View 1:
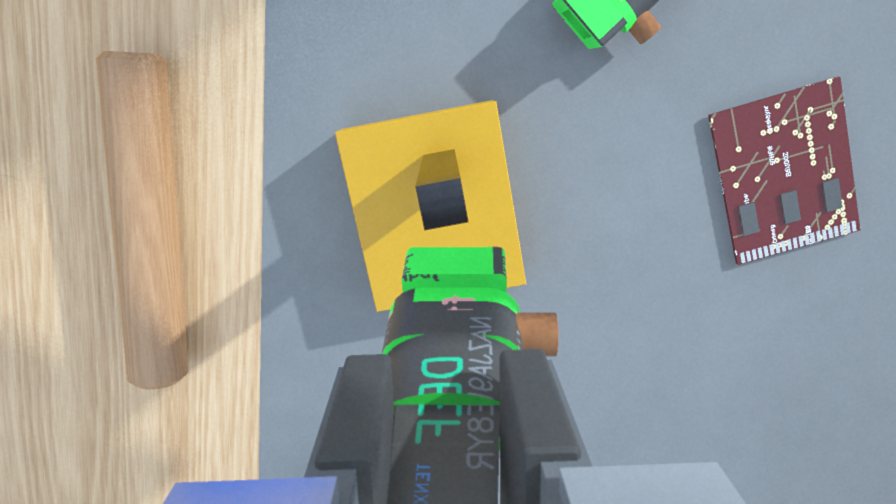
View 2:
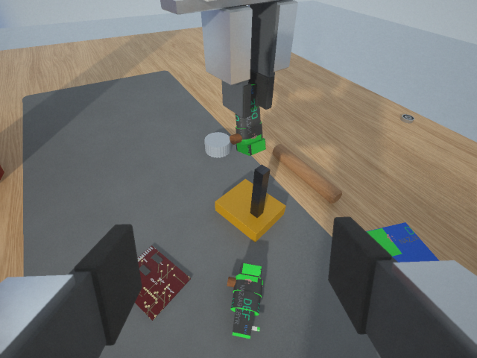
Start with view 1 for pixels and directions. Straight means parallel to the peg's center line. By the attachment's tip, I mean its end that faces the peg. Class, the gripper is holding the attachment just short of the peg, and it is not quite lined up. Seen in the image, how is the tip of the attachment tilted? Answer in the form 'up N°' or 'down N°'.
up 18°
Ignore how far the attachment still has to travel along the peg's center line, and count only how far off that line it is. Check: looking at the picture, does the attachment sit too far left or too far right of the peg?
Too far right
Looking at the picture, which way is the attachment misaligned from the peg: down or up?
Down
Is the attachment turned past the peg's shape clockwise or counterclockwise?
clockwise
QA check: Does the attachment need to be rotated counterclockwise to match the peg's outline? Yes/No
Yes
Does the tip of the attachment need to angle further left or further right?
Further left
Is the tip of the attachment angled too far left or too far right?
Too far right
